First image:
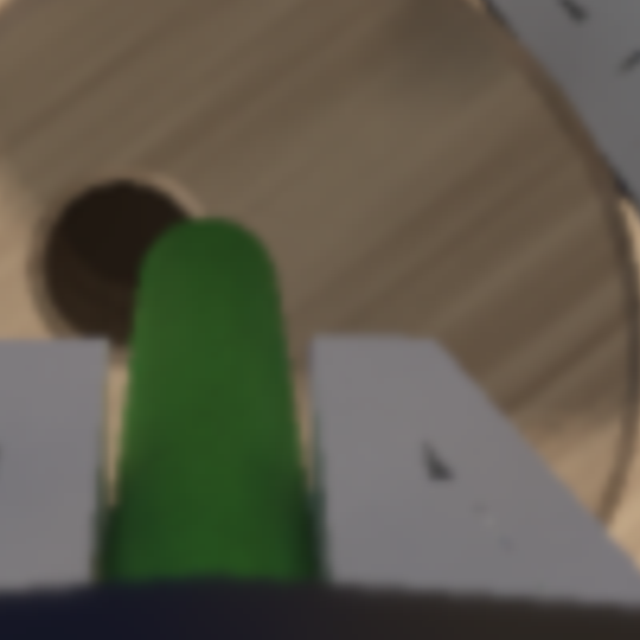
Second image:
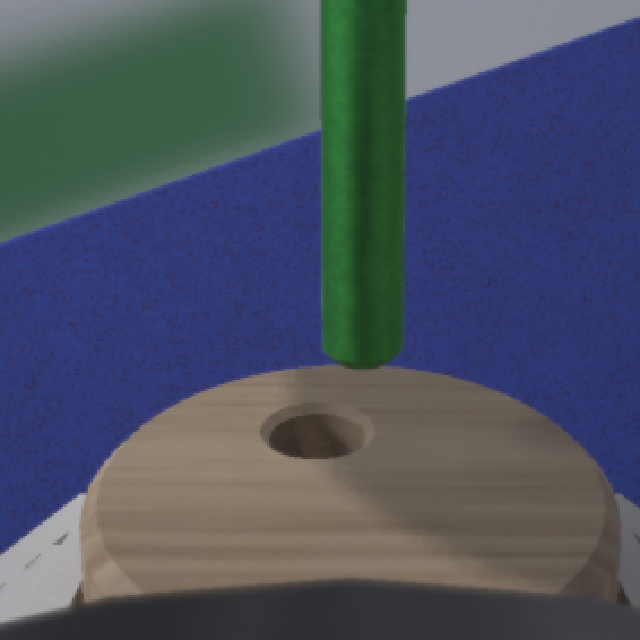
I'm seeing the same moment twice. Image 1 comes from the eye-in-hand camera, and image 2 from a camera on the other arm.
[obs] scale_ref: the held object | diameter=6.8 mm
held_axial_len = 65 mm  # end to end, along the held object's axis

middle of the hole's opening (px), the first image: [123, 266]
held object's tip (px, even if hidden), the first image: [209, 285]
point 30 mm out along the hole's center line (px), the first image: [99, 404]
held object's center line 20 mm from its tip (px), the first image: [209, 378]
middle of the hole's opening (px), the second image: [317, 429]
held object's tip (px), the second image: [362, 357]
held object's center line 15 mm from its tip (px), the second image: [362, 183]
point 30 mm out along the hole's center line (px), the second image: [315, 89]
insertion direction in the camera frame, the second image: [0.00, 0.99, 0.17]
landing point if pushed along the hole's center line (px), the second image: [362, 442]
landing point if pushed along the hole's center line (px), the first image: [209, 256]

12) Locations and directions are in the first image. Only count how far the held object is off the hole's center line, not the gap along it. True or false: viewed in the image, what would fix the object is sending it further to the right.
False

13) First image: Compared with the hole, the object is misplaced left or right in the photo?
Right

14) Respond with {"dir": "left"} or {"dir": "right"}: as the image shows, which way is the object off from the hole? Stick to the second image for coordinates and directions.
{"dir": "right"}
